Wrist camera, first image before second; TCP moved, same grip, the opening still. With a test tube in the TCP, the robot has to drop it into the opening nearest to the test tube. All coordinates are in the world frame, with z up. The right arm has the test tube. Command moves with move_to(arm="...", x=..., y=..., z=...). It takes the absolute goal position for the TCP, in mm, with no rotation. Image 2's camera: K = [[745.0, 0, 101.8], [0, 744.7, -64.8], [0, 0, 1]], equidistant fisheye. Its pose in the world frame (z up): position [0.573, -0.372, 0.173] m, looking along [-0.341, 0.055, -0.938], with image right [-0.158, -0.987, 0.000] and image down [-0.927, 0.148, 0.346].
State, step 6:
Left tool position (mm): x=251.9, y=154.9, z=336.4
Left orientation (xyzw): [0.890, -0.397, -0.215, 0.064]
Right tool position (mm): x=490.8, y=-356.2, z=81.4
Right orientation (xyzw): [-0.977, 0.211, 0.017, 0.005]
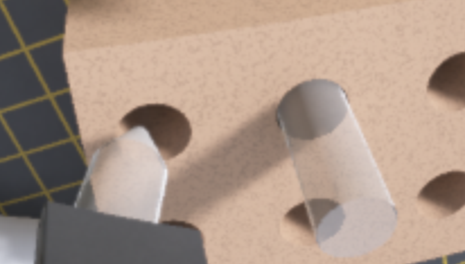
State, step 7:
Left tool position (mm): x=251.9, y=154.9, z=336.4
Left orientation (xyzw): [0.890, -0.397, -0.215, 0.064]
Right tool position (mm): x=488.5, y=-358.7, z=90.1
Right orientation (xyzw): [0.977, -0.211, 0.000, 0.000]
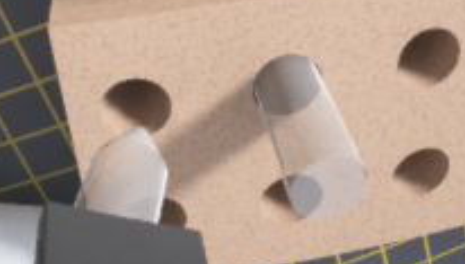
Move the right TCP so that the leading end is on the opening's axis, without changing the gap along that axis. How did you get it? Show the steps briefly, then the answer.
Now at x=488.5, y=-358.7, z=90.1
Move by x=-0.9, y=0.3, z=0.0
x: 488.5 - 0.9 = 487.6
y: -358.7 + 0.3 = -358.4
z: 90.1 + 0.0 = 90.1
Answer: move_to(arm="right", x=487.6, y=-358.4, z=90.1)

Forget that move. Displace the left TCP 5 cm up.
move_to(arm="left", x=251.9, y=154.9, z=386.4)
